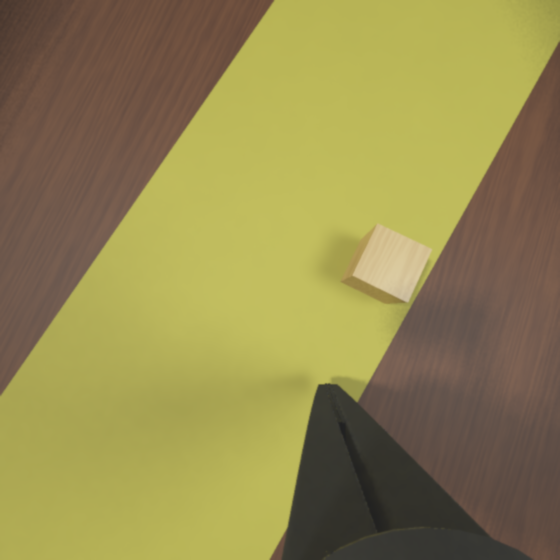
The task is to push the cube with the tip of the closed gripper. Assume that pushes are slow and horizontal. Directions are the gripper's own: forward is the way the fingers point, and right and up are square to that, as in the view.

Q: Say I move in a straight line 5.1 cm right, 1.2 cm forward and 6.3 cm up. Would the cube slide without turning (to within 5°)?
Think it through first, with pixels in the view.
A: The push goes from (327, 393) to (402, 287).
In the view, it goes mostly up.
The center of mass is at (381, 267).
The push's line passes right of the center of mass.
Pushing up, right of the center of mass, turns it counterclockwise.
Answer: No.

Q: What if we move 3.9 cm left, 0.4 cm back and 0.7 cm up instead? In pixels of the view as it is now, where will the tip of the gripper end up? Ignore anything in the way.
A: (263, 387)
